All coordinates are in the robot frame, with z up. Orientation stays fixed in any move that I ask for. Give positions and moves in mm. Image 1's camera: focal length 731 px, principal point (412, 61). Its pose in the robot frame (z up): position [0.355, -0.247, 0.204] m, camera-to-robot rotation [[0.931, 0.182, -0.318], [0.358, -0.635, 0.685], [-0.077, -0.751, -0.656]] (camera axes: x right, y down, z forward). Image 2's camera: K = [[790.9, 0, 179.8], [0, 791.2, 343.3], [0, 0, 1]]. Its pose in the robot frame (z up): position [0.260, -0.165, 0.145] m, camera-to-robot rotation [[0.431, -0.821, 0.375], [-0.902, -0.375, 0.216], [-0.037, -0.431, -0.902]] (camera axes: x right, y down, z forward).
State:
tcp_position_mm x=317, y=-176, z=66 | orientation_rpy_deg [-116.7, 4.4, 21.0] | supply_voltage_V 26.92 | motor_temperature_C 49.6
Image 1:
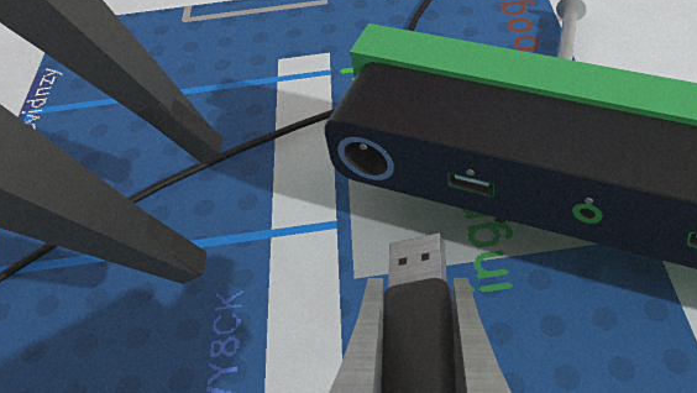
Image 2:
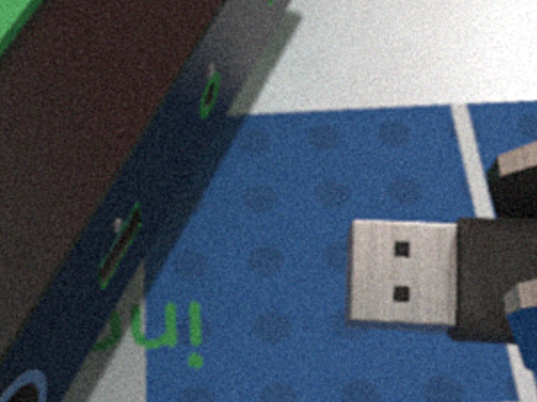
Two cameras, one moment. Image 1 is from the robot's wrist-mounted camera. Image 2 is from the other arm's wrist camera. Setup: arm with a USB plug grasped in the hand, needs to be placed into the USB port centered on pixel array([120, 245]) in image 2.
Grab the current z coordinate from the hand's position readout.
66
